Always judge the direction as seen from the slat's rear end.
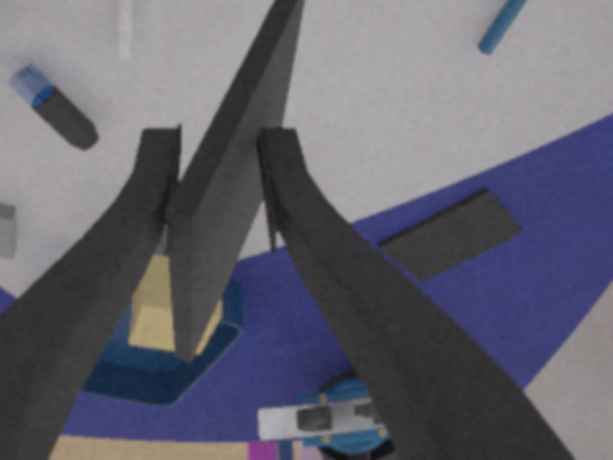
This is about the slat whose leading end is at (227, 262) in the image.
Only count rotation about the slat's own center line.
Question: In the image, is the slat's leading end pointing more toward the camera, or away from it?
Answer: Away

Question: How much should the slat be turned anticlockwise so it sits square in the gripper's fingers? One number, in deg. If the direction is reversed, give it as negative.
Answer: 22
